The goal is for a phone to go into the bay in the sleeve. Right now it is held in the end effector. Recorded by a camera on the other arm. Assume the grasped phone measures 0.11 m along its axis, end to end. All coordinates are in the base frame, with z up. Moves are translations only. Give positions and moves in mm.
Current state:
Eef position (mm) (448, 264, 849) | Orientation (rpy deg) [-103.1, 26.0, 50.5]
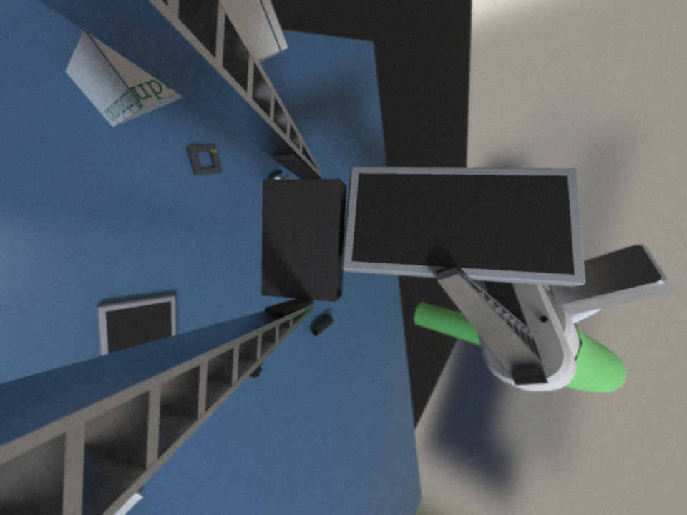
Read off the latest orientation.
[-103.1, 26.0, 50.5]
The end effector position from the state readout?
(448, 264, 849)
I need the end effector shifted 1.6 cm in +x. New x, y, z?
(464, 264, 849)
